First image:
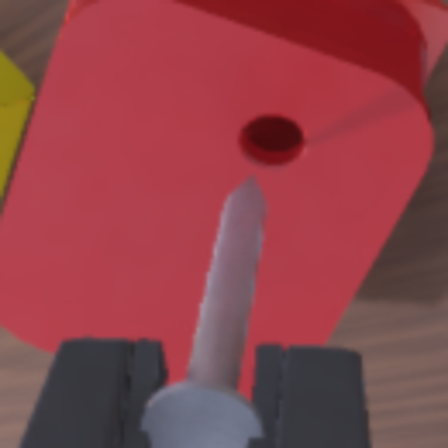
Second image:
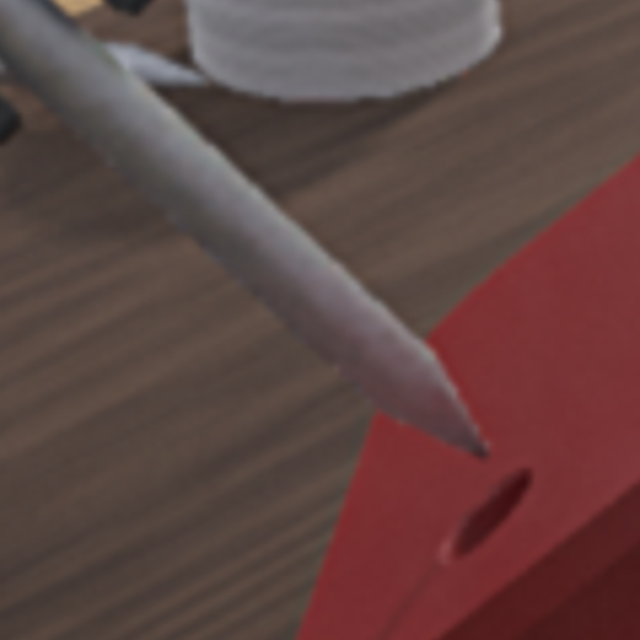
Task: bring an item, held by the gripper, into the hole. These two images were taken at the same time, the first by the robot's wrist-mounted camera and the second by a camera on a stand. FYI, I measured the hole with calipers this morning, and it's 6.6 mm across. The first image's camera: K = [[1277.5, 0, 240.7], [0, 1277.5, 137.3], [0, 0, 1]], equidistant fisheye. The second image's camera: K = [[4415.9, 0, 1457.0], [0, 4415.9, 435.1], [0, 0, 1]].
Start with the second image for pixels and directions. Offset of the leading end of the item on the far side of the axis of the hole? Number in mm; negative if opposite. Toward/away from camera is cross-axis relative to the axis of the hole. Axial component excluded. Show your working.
The second image: tip at (485, 455), hole at (485, 515)
The first image: tip at (252, 177), hole at (273, 142)
Let g be the gap along the axis, d the offset away from the second image's camera, and s the offset downward in the second image
s ≈ -2.4 mm
In the second image it looks 2.4 mm out along the axis: 0.96 g + 0.27 d = 2.4
In the first image it looks 3.8 mm out along the axis: 0.59 g + 0.79 d - 0.15 s = 3.8
Solving: g = 1.6 mm, d = 3.1 mm
=> +3.1

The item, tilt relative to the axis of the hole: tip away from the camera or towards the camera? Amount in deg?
Away, 9 deg

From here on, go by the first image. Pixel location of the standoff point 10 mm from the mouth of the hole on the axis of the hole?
(266, 202)

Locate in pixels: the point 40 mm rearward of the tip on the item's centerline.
(204, 420)

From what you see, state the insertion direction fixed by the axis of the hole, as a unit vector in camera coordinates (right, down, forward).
[0.09, -0.59, 0.80]

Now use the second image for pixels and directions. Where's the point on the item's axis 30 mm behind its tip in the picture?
(104, 103)

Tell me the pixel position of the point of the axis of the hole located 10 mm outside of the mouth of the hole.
(357, 396)

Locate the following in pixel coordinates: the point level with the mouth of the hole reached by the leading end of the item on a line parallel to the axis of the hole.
(505, 474)

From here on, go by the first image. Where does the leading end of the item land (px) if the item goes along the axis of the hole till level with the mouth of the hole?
(253, 167)

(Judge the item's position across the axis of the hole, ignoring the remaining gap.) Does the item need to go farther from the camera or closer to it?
Closer to the camera, by 3.6 mm.
